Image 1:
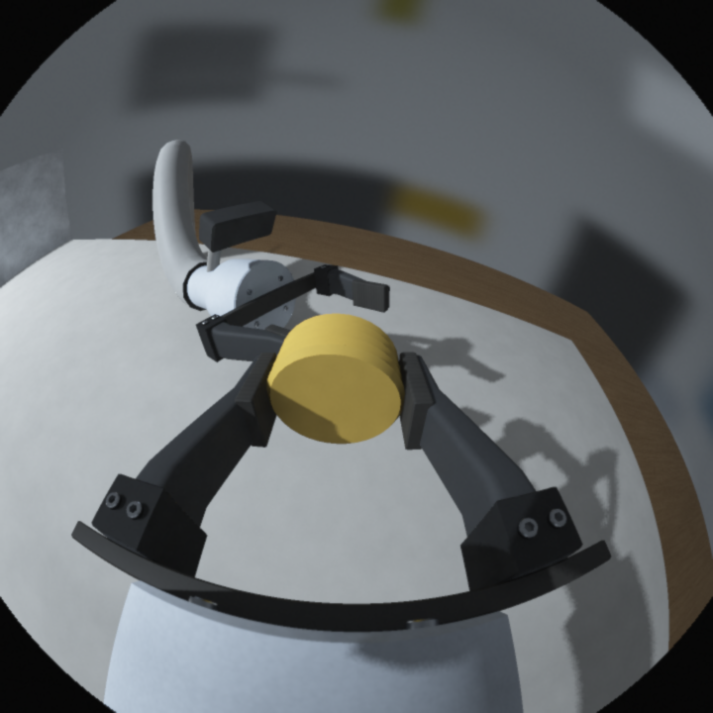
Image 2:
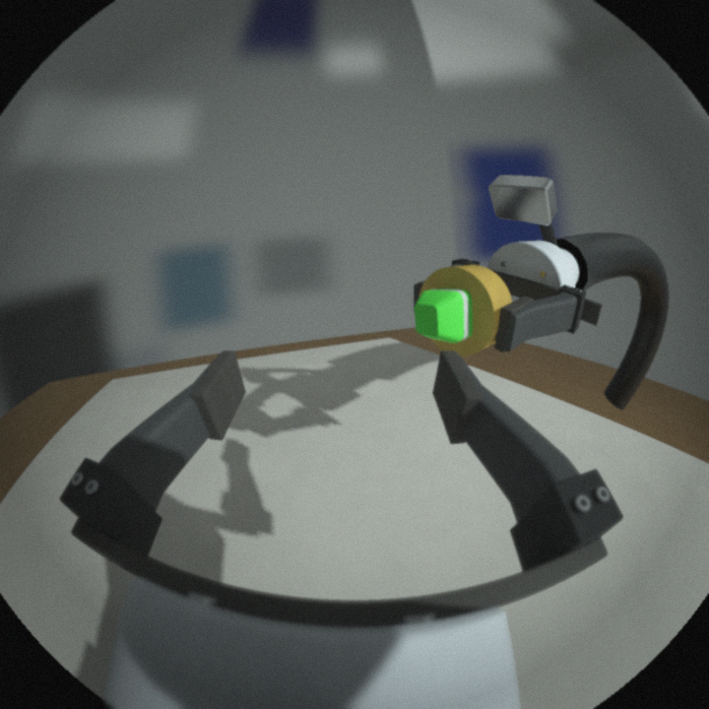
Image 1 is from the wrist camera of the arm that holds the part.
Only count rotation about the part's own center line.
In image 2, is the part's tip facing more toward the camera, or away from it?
toward
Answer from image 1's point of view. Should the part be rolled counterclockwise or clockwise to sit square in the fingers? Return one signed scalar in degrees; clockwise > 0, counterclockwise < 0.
-11.1
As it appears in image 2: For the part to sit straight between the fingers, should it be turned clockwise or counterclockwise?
clockwise
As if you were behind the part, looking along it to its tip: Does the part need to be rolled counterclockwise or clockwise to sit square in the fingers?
counterclockwise
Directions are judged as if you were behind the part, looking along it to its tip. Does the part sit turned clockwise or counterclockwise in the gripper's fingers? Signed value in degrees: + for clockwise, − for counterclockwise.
+11.1
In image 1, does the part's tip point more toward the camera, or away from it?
away
